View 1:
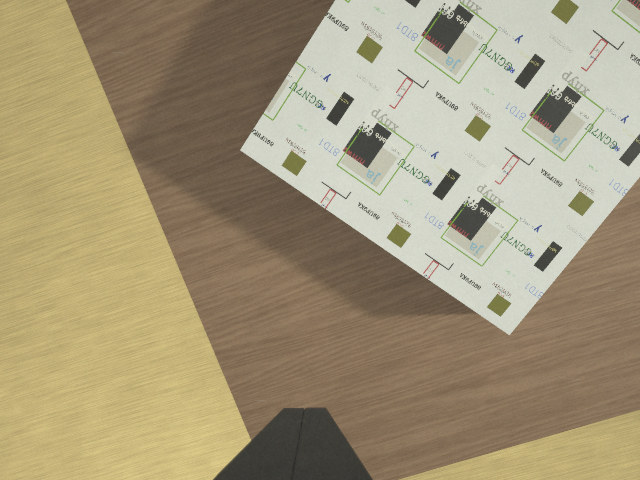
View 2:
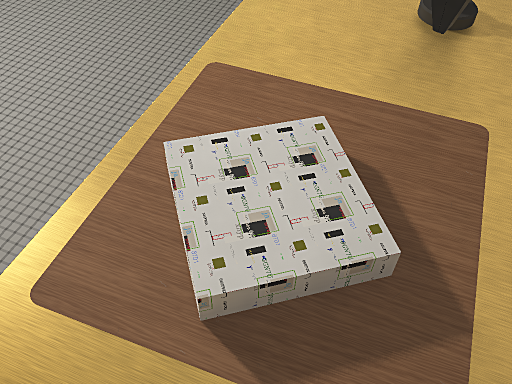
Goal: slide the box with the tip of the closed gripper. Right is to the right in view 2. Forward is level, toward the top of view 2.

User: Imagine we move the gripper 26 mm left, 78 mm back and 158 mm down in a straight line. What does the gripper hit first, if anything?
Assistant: Nothing
